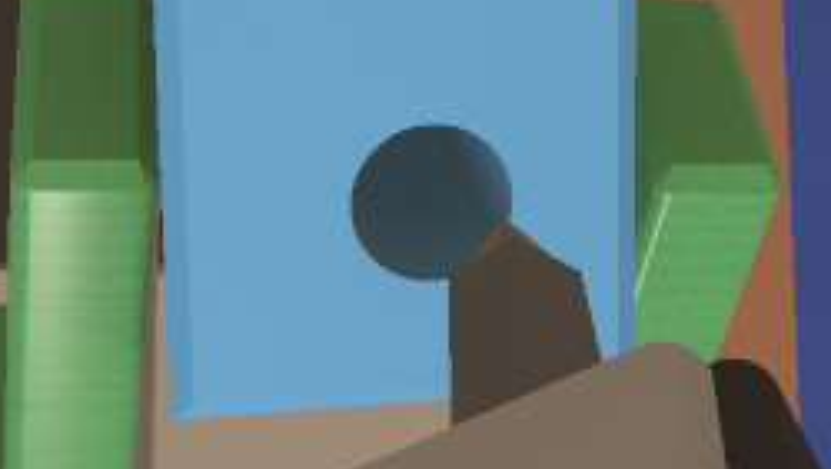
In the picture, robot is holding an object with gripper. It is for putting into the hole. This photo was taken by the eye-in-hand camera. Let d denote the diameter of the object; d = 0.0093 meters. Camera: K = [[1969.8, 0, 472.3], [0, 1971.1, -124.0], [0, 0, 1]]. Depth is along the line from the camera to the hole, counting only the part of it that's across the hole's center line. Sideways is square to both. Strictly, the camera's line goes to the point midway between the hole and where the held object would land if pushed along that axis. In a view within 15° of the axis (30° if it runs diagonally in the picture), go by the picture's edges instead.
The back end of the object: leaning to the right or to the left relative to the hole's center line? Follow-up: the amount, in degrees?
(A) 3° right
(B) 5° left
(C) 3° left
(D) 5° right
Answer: B

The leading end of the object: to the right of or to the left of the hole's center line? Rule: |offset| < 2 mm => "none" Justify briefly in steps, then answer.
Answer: Leading end at (505, 227), hole at (432, 203)
Gap along the axis ≈ 7.6 mm
Pushed straight in, it lands at (488, 192)
Its miss has a component of 55.9 px to the right
Scale that way ≈ 13.57 px/mm
Offset = 55.9 / 13.57 = 4.1 mm
So: right

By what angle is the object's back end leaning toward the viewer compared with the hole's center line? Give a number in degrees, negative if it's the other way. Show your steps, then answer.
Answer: Leading end at (505, 227)
20 mm back along its center line: (516, 318)
If it were straight, that would be at (559, 338)
The difference has a component of 34.9 px toward the viewer
At about 15.48 px/mm, that's 34.9 / 15.48 = 2.3 mm
Its back end leans asin(2.3 / 20) = 7° that way, so its leading end points away from the viewer
So: +7
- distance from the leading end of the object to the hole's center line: 4.3 mm
